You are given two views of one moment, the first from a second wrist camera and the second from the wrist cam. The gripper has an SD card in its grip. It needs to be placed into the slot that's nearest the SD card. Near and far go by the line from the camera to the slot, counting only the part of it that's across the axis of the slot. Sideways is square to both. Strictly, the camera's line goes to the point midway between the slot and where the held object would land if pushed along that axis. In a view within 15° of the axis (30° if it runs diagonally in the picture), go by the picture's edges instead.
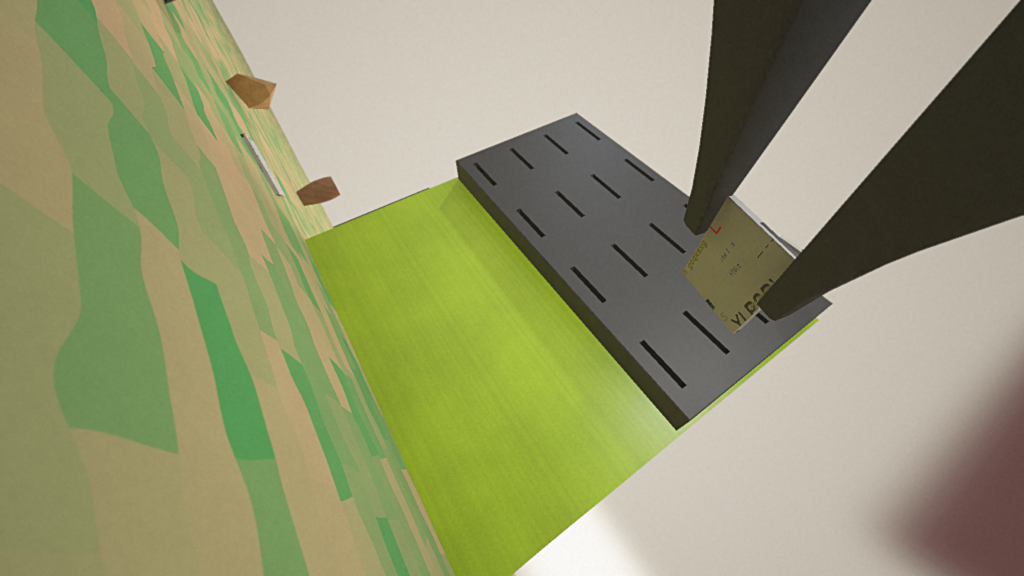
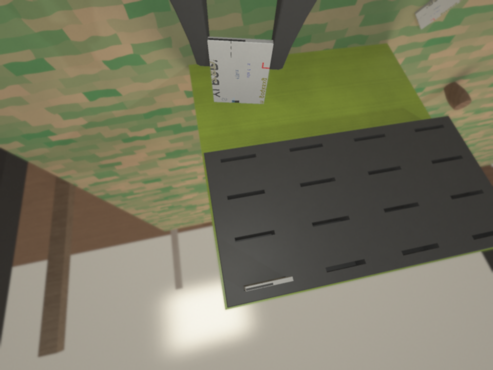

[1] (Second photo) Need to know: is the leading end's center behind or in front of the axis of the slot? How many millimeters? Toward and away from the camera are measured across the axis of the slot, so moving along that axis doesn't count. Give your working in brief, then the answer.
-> The second photo: leading end at [238, 101], slot at [238, 158]
The first photo: leading end at [708, 300], slot at [662, 363]
Let g be the gap along the axis, d the offset away from the second photo's camera, and s the offset to the right in the second photo
s ≈ -0.4 mm
In the second photo it looks 27.6 mm out along the axis: 0.48 g + 0.88 d = 27.6
In the first photo it looks 23.7 mm out along the axis: 0.51 g - 0.79 d + 0.35 s = 23.7
Solving: g = 51.7 mm, d = 3.2 mm
=> 3.2 mm behind
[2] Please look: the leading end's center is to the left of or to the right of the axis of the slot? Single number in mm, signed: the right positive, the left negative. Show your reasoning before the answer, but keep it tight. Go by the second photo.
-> Leading end at [238, 101], slot at [238, 158]
Gap along the axis ≈ 52.0 mm
Pushed straight in, it lands at [237, 154]
Its miss has a component of 0.6 px to the left
Scale that way ≈ 1.45 px/mm
Offset = 0.6 / 1.45 = 0.4 mm
=> -0.4
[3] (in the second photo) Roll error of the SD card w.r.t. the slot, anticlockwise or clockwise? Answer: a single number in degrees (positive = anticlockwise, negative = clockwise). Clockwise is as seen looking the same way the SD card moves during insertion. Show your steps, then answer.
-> Across its leading end, its midline runs from [214, 100] to [263, 102]
Matched to the slot, that would run from [214, 104] to [262, 98]
So it's rolled about 12° clockwise
=> -12
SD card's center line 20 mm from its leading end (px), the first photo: [740, 259]
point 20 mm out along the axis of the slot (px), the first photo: [679, 342]
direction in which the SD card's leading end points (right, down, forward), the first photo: [0.00, 0.57, 0.82]
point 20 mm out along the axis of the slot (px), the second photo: [238, 142]
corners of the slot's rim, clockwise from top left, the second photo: [220, 159], [255, 153], [256, 157], [220, 162]
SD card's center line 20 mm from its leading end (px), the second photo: [239, 67]
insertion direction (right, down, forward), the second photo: [-0.04, 0.37, 0.93]
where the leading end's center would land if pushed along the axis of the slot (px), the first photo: [656, 366]
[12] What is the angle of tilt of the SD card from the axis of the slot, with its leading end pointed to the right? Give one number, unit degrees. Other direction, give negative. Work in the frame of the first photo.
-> 0
